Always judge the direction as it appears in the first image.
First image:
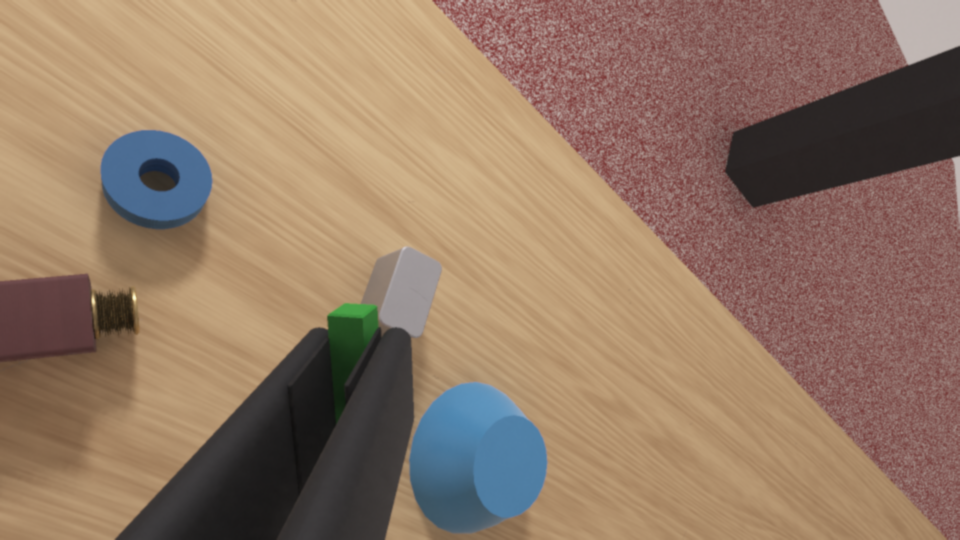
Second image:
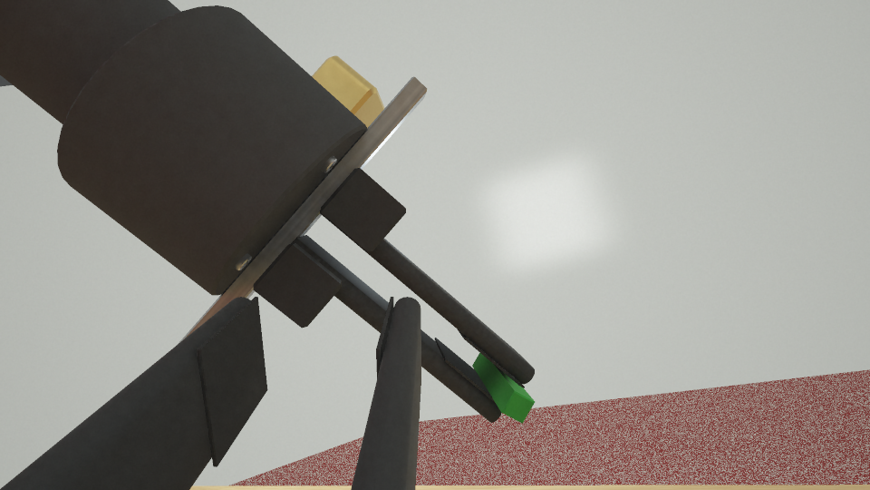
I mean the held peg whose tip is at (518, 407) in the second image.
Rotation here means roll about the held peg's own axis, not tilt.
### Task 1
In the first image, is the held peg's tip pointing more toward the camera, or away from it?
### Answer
away
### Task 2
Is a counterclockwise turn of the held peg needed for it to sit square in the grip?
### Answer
yes
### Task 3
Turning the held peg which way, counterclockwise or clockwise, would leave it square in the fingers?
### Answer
counterclockwise
